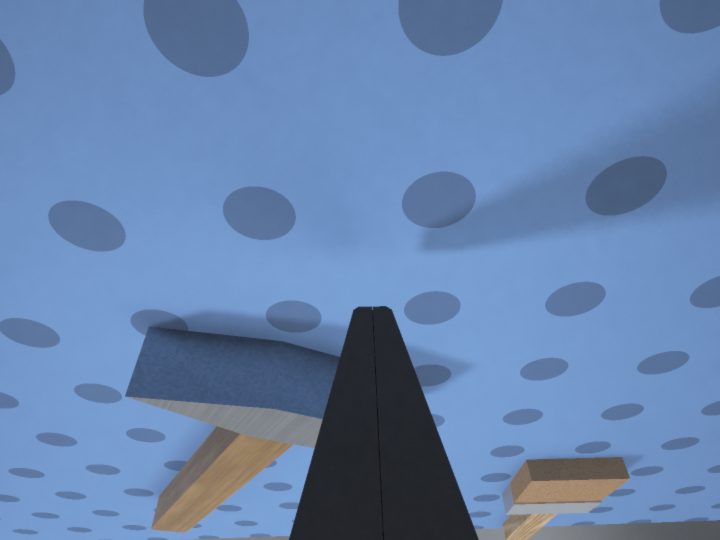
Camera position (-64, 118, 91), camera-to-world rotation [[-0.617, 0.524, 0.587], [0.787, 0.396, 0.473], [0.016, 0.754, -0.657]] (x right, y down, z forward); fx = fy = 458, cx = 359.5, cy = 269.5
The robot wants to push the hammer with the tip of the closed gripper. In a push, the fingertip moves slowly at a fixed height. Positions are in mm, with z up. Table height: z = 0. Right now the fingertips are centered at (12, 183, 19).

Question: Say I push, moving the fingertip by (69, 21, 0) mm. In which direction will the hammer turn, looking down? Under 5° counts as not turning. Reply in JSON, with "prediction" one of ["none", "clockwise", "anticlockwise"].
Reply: {"prediction": "none"}

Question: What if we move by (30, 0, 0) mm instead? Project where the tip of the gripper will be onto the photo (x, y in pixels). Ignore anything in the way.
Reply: (309, 360)

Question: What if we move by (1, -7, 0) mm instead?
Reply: (349, 306)

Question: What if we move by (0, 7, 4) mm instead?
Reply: (393, 335)
